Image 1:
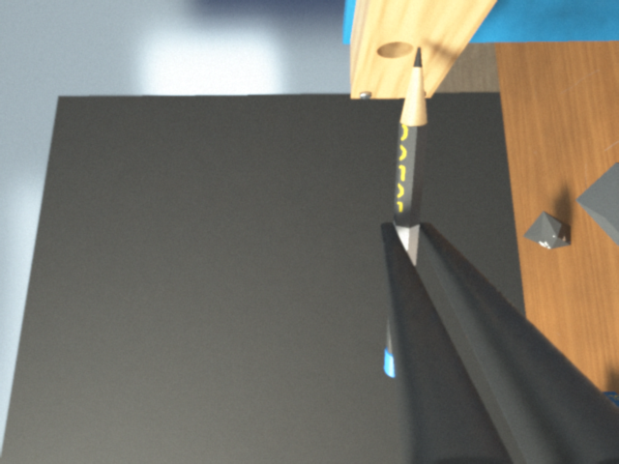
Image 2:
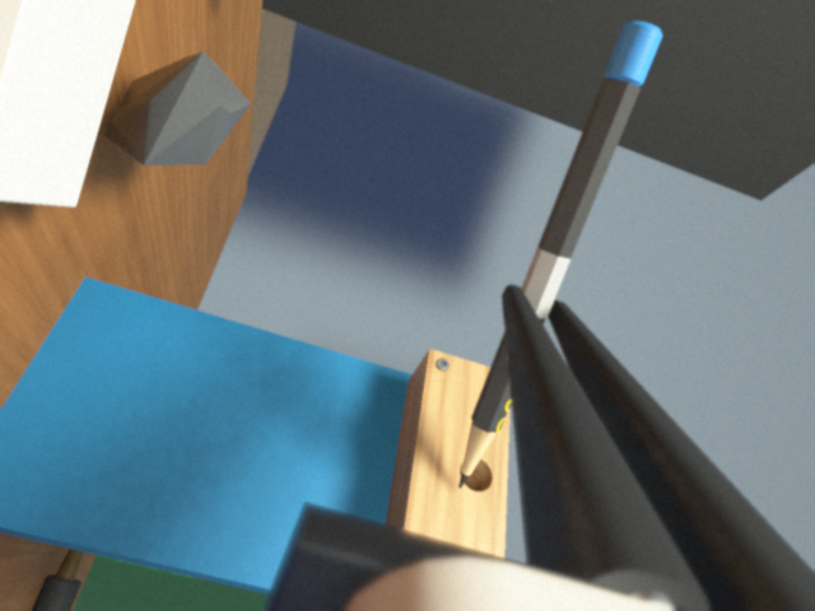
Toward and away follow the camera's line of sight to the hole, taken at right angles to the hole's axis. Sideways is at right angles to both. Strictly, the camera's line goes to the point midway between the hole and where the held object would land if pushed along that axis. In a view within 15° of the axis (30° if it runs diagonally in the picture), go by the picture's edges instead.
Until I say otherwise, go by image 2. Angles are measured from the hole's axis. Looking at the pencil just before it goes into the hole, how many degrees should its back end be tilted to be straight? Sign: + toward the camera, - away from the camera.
+27°

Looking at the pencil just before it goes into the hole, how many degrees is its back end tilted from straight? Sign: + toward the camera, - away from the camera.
-27°

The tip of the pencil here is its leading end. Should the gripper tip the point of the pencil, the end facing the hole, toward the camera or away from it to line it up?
Away from it

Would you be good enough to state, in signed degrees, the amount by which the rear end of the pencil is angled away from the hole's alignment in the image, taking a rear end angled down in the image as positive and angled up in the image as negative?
-23°

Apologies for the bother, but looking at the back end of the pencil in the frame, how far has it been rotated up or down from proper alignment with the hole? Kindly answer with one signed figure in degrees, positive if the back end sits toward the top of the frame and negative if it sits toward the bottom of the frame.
+23°

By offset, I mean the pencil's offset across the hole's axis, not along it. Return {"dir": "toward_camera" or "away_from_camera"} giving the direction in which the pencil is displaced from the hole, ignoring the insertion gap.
{"dir": "toward_camera"}

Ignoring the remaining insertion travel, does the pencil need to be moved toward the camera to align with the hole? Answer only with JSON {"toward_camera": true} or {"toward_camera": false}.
{"toward_camera": false}

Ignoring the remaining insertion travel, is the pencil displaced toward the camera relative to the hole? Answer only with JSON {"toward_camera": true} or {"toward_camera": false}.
{"toward_camera": true}
